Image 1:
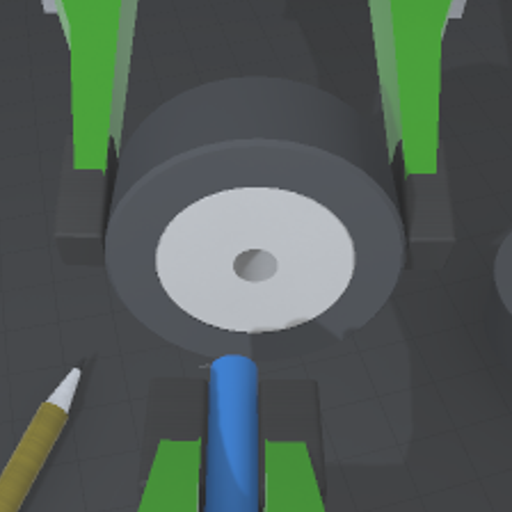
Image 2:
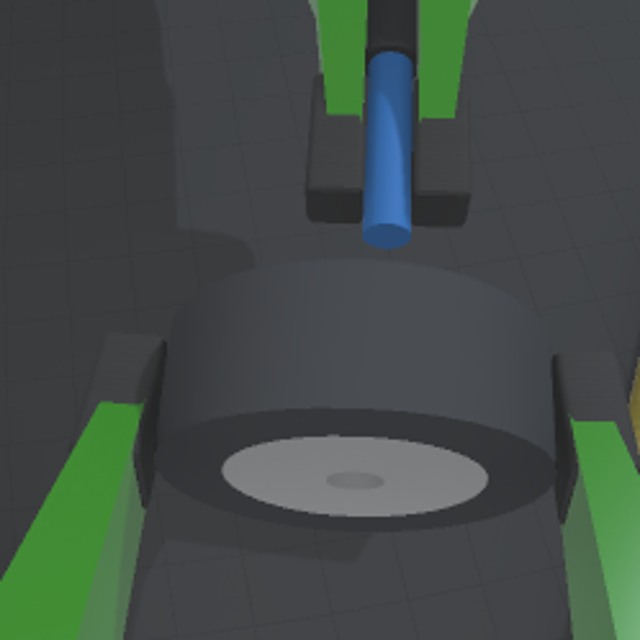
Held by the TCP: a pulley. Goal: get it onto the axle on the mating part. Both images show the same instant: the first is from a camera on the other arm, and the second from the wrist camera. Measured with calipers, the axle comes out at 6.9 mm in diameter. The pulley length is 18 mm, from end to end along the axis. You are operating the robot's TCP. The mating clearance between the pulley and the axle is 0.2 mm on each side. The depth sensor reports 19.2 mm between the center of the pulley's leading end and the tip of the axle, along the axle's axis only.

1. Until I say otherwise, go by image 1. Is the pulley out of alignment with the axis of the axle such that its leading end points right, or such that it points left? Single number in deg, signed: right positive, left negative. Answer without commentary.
0.1
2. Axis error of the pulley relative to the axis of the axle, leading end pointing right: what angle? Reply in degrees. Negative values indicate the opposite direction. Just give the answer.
0.1
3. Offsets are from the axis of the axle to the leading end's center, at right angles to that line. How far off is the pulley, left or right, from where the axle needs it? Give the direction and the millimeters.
3.3 mm right
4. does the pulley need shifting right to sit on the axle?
no
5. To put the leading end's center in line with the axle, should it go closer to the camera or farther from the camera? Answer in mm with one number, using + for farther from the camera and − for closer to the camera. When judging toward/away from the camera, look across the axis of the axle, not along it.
3.3
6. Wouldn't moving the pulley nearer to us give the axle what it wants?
No
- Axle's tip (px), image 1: (233, 370)
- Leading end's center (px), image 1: (255, 265)
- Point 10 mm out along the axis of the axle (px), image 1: (234, 321)
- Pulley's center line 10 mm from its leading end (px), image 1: (254, 225)
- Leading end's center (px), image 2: (359, 348)
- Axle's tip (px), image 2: (386, 236)
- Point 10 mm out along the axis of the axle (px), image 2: (385, 298)
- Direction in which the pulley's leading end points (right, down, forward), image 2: [0.02, -0.76, 0.65]
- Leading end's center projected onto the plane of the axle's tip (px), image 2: (364, 223)
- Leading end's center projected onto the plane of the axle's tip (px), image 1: (256, 355)
